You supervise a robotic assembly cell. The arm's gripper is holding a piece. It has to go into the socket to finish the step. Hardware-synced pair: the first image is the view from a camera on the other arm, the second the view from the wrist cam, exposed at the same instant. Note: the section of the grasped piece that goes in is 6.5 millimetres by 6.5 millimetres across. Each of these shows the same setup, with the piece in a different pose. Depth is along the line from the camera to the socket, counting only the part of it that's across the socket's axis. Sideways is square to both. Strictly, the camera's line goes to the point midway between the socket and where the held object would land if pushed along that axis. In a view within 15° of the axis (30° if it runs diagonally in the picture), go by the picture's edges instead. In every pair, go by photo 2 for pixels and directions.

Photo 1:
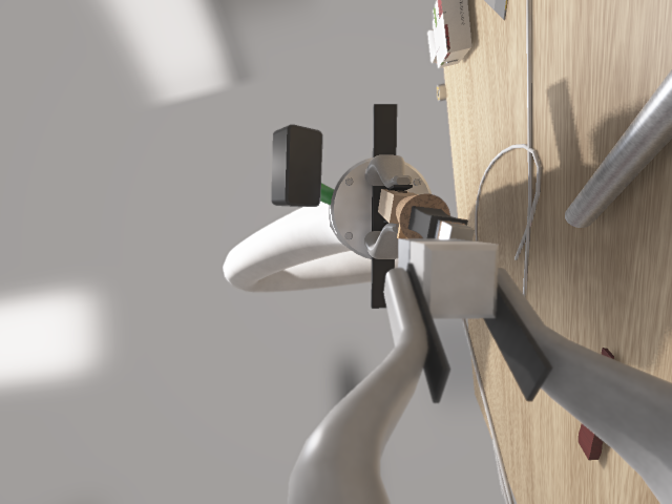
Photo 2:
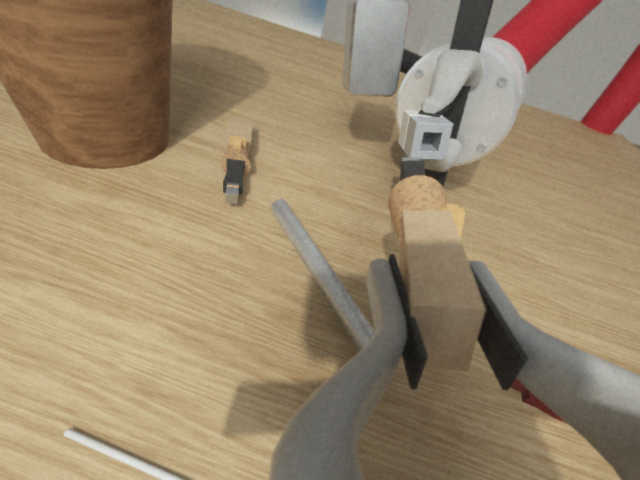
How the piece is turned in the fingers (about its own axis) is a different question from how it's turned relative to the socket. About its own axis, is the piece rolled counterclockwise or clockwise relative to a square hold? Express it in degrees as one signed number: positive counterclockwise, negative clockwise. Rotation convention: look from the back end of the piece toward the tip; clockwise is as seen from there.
7
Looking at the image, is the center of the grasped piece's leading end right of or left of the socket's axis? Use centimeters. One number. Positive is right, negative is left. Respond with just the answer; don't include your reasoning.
-0.73
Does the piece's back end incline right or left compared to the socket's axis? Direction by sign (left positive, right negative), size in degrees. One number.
10
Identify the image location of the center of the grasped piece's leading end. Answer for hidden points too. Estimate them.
(409, 164)
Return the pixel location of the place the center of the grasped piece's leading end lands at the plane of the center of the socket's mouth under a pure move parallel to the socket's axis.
(409, 164)
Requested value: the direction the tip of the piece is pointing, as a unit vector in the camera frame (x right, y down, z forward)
[0.16, -0.55, 0.82]

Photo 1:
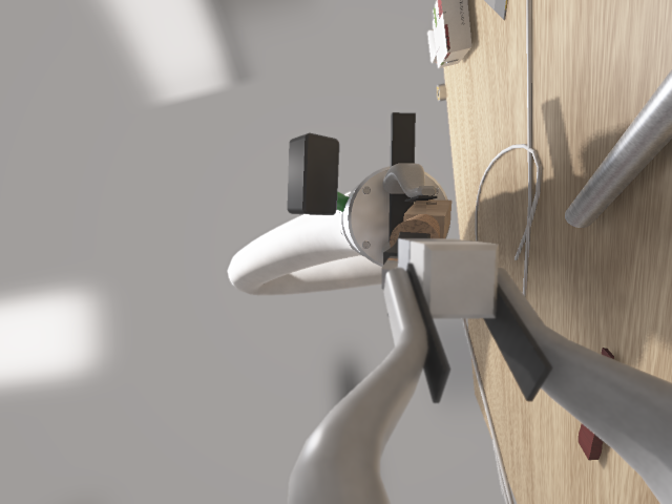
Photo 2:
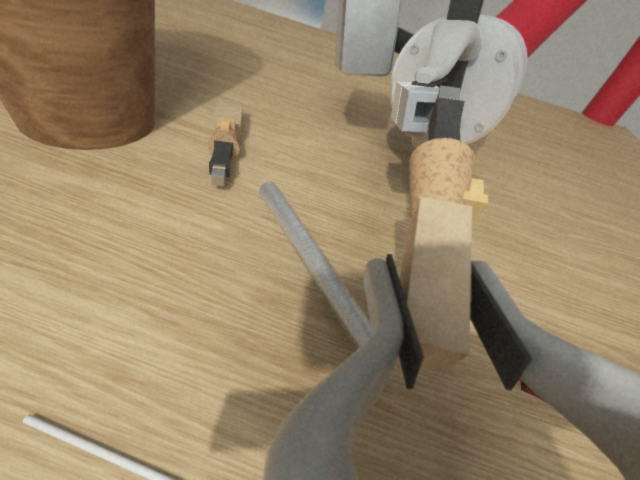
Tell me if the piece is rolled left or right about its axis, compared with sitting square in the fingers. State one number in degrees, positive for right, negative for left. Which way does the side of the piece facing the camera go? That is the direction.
-3
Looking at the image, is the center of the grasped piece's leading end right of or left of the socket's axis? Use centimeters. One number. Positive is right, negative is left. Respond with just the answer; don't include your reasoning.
0.49
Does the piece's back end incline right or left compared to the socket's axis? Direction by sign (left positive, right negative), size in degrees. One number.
15
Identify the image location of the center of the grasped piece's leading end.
(447, 95)
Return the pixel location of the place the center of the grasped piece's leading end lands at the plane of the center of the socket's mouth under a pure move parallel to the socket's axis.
(441, 92)
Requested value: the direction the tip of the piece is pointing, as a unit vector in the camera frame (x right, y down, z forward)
[0.25, -0.82, 0.51]

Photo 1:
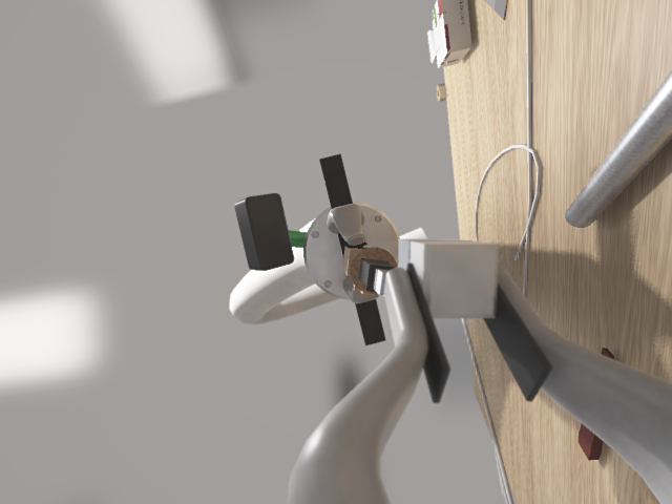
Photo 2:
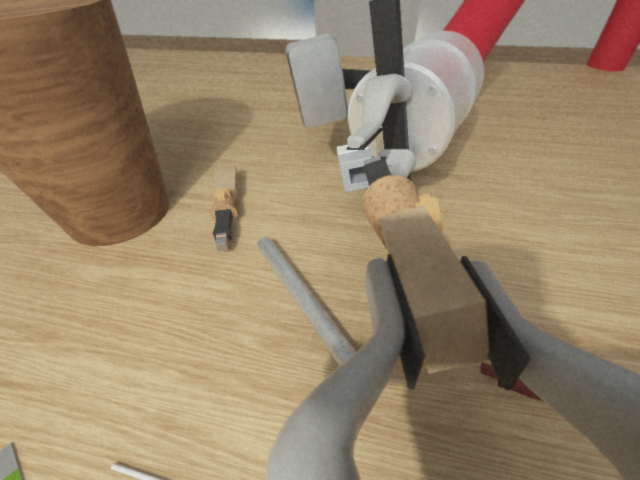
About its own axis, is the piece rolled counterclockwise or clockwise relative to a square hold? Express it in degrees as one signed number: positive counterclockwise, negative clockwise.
21
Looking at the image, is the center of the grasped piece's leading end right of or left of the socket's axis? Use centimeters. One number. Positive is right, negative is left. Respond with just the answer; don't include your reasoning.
0.75
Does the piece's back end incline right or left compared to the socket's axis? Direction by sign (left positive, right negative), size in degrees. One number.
-1
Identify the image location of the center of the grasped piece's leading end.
(373, 164)
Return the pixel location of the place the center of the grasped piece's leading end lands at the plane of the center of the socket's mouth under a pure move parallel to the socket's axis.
(370, 157)
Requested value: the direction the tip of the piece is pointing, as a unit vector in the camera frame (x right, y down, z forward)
[-0.04, -0.55, 0.83]

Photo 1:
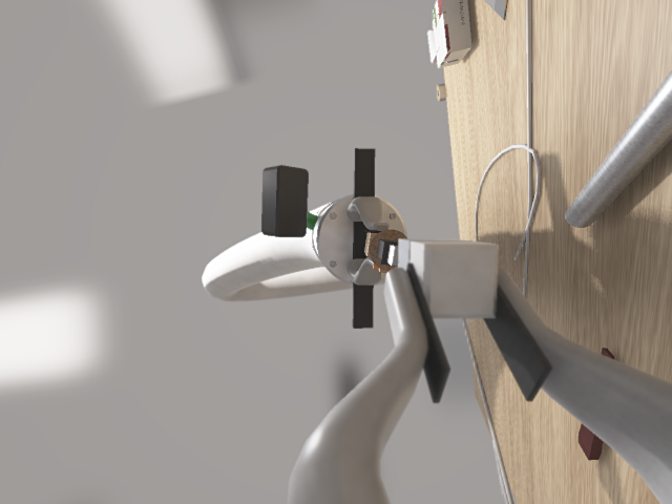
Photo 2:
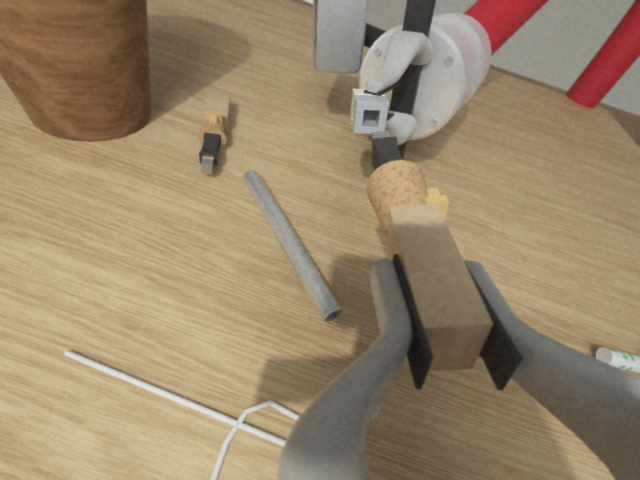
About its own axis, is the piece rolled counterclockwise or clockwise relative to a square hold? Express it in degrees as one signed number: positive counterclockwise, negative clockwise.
8
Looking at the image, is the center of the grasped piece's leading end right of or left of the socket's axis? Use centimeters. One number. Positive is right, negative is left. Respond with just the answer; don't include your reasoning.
0.03
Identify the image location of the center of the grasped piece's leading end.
(379, 138)
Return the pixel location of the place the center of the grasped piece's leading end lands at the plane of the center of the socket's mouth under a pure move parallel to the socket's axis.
(371, 118)
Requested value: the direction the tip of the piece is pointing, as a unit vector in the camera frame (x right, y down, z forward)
[-0.02, -0.68, 0.74]

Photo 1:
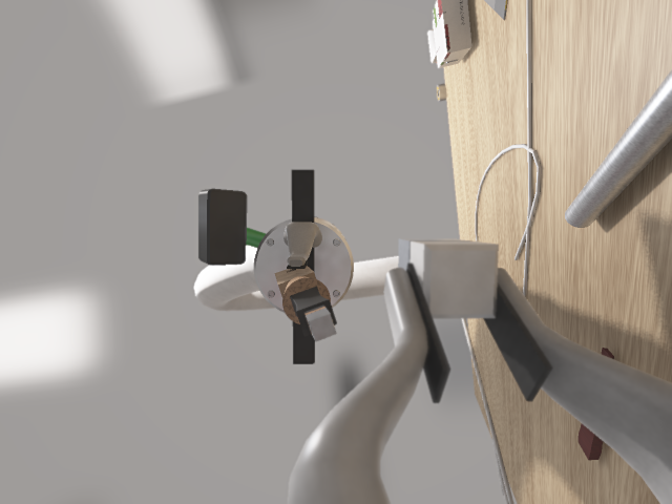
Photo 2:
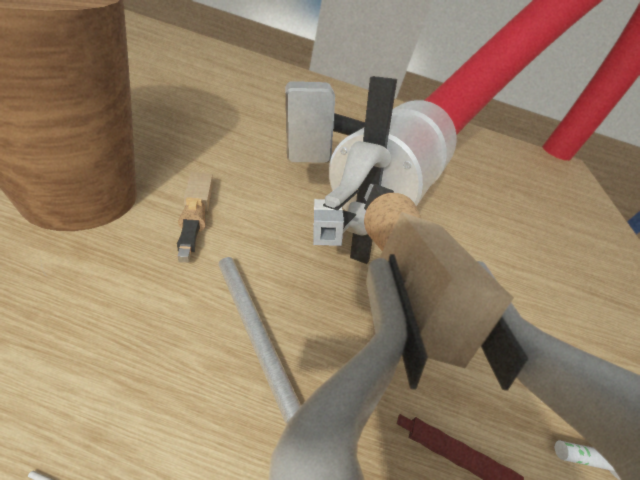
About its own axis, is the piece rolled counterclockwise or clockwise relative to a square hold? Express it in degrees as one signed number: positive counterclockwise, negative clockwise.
-18
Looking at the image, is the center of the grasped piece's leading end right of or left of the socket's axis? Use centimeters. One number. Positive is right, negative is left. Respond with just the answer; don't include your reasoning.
2.39
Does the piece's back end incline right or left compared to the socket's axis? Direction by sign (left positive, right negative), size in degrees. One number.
-3
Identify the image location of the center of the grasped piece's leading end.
(374, 192)
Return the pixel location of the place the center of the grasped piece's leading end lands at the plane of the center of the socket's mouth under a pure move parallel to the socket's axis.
(371, 185)
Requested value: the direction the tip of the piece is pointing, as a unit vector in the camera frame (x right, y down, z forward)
[-0.02, -0.40, 0.92]

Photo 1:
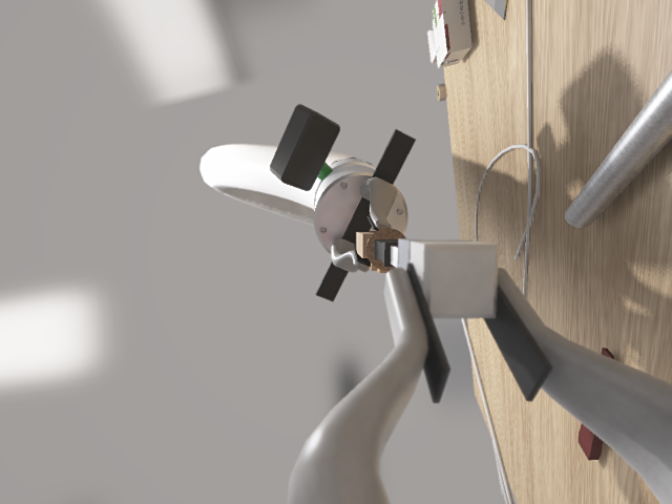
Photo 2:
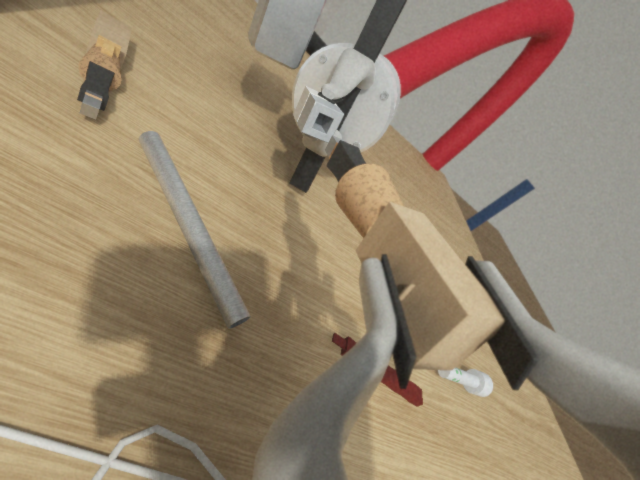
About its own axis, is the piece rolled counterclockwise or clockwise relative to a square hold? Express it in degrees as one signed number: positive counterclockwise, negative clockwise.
-25
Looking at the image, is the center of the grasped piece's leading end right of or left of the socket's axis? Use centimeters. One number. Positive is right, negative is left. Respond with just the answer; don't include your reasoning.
-0.03
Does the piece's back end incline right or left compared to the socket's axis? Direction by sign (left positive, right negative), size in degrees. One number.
0
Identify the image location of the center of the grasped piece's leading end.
(335, 145)
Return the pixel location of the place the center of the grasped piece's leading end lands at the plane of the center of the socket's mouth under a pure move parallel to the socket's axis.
(322, 124)
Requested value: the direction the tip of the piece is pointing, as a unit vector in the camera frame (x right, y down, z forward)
[-0.23, -0.64, 0.73]
